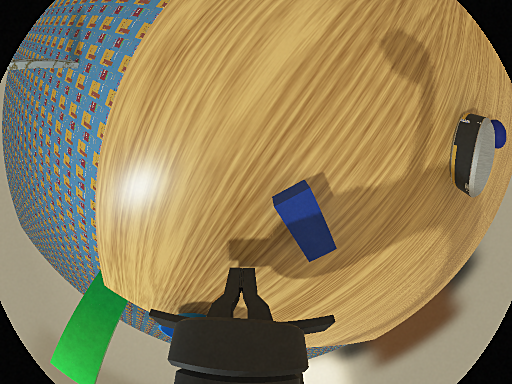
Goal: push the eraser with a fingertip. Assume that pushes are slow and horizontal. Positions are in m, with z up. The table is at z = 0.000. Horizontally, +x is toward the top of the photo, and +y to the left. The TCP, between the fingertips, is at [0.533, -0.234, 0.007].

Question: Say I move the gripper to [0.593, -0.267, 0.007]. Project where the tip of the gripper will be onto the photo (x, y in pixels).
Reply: [293, 205]

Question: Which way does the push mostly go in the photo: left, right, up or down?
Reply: up

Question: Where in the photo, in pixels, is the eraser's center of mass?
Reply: [308, 225]

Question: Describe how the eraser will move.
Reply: It slides, and turns clockwise by about 30° (seen from above).
